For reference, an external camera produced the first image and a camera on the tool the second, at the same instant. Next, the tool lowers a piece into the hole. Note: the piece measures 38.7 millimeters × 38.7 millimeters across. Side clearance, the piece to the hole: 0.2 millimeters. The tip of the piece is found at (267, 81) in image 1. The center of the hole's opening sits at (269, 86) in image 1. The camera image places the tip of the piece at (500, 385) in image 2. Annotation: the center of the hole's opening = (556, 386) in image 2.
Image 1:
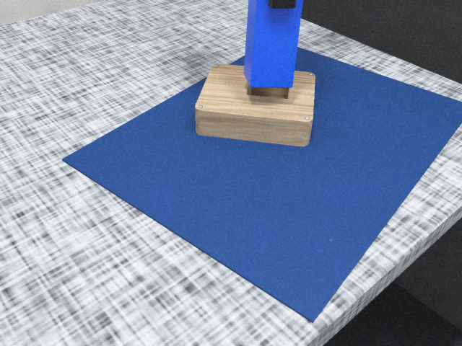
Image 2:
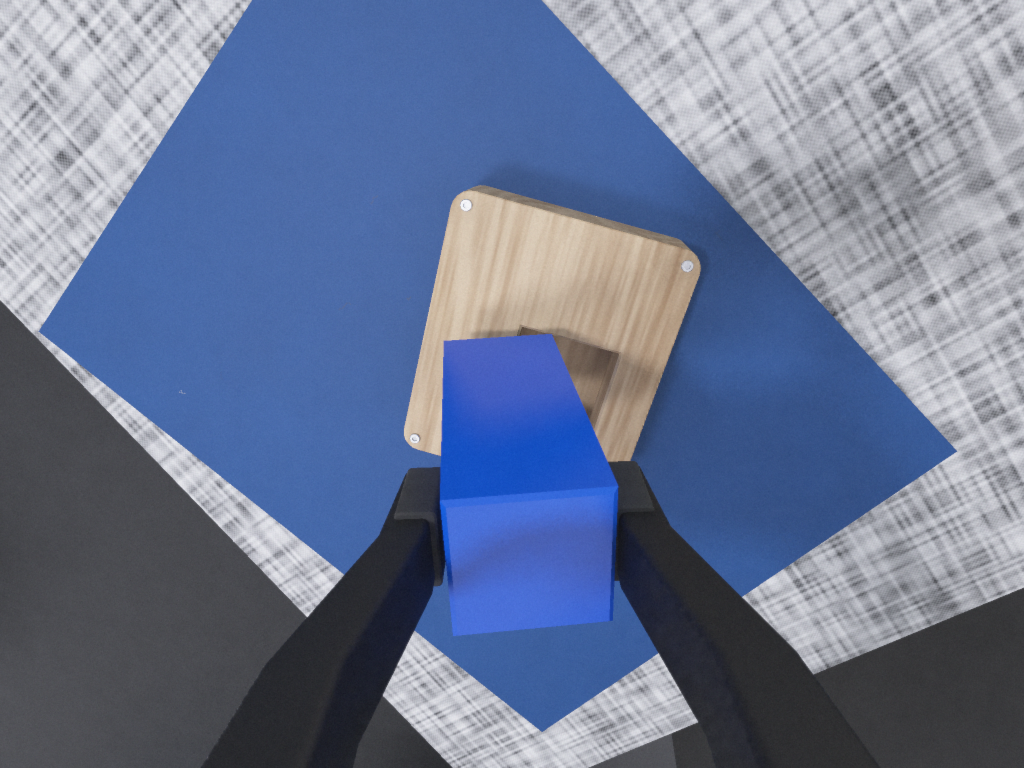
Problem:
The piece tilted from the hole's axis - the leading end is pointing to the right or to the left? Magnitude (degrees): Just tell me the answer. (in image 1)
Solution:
1 deg left
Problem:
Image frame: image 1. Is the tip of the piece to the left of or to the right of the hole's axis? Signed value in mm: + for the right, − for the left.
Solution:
-2
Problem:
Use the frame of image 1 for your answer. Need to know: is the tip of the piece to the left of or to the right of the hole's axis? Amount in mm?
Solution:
2 mm left
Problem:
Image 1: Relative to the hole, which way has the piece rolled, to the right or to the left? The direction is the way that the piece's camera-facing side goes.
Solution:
Right
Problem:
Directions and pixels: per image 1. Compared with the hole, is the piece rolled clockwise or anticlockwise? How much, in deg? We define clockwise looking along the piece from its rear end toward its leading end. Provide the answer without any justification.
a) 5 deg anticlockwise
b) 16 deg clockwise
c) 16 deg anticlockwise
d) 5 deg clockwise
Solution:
c
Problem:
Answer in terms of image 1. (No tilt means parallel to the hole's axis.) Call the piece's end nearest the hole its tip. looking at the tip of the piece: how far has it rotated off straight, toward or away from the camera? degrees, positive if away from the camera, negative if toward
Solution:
-11°
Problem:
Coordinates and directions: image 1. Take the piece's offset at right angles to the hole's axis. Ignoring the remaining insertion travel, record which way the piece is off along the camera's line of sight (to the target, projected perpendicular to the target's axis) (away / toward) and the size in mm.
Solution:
Toward, 21 mm
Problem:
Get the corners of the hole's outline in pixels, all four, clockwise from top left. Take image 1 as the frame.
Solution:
(252, 74), (290, 78), (287, 98), (246, 94)
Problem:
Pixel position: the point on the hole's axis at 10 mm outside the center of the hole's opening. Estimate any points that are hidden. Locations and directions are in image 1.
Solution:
(269, 77)
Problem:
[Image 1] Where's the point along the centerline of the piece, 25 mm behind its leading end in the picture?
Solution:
(269, 54)
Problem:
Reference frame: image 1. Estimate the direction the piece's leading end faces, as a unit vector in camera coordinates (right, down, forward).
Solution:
[-0.05, 0.87, 0.48]
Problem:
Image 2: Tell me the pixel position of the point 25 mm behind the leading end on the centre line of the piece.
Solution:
(505, 415)
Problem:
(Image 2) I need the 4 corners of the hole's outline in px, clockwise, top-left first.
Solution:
(521, 327), (619, 354), (589, 441), (497, 416)
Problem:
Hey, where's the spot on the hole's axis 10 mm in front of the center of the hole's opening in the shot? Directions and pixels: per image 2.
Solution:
(555, 395)
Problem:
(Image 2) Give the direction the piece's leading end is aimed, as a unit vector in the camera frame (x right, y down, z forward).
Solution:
[-0.09, -0.41, 0.91]
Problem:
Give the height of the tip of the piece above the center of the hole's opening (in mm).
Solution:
17
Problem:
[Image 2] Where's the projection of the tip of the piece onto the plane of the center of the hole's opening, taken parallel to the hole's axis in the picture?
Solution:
(505, 369)
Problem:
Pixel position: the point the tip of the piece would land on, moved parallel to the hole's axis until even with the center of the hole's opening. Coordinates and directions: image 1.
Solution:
(265, 97)
